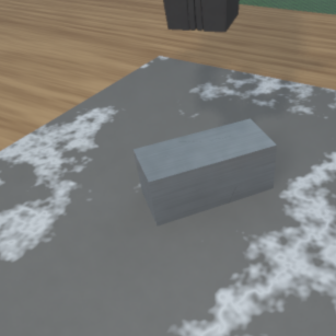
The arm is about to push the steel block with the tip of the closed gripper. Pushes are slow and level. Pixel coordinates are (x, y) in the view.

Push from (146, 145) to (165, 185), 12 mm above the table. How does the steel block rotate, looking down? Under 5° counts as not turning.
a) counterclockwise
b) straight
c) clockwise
a
